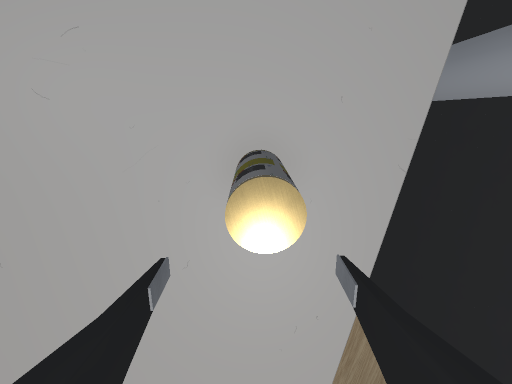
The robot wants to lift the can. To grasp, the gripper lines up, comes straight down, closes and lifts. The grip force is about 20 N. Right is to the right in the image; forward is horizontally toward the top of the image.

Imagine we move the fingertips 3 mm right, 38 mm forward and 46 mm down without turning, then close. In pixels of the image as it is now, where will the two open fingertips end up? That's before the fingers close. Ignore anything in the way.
(190, 173) and (324, 172)

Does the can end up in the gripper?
No
